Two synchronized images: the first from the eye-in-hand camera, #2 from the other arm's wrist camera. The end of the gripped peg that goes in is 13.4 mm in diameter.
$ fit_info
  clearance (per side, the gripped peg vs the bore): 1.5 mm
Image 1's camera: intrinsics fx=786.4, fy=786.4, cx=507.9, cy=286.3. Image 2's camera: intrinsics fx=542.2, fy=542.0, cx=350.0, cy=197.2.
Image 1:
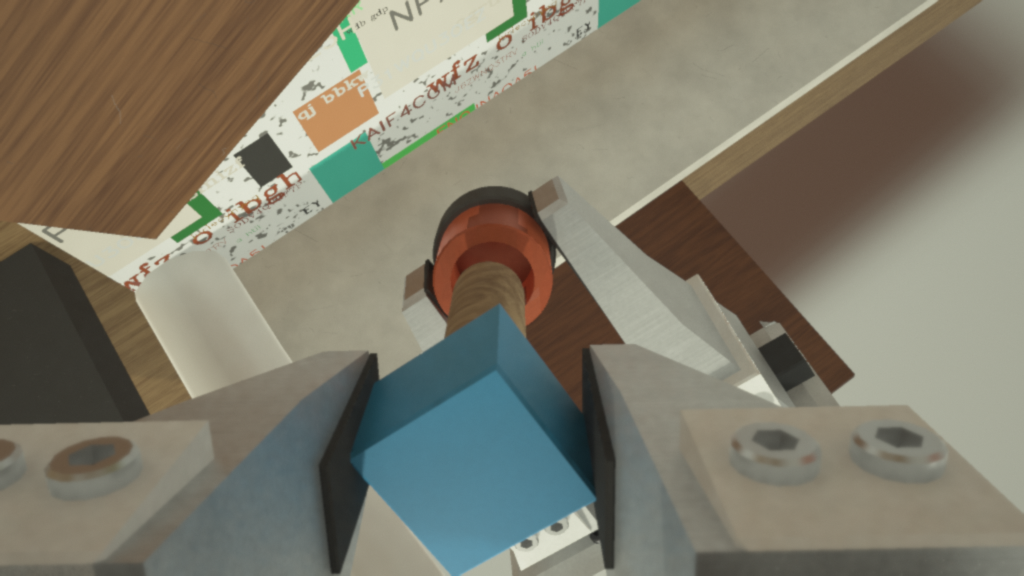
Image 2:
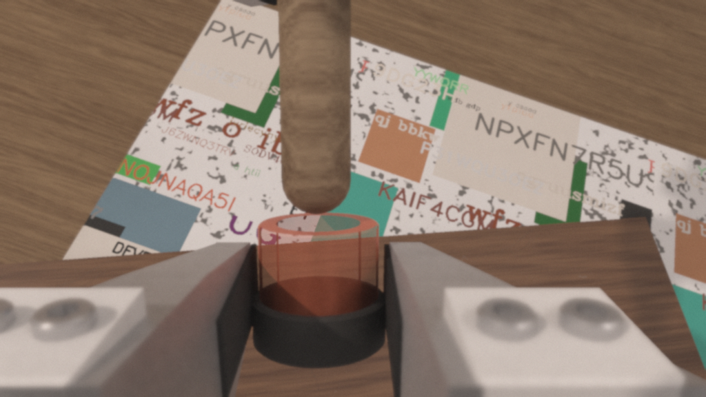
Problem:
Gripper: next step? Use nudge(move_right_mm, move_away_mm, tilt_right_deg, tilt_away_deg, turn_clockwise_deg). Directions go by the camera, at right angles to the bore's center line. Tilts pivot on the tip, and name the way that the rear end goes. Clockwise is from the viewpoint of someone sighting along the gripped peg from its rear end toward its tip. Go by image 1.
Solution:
nudge(0.6, 0.0, 0, 0, 0)
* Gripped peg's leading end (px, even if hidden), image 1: (489, 284)
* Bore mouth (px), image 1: (492, 281)
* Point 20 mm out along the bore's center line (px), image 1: (489, 323)
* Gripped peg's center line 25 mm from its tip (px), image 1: (485, 340)
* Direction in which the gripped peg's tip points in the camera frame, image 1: [0.01, -0.37, 0.93]
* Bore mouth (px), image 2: (318, 222)
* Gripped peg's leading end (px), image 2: (316, 213)
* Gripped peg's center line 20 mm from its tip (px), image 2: (315, 109)
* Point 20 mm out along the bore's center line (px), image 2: (317, 119)
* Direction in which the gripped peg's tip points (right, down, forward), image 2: [0.00, 0.99, 0.15]
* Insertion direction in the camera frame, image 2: [0.00, 0.99, 0.15]
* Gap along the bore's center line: 1.9 mm
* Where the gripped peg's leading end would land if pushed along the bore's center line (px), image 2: (316, 222)
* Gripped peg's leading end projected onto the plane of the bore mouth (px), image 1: (489, 281)
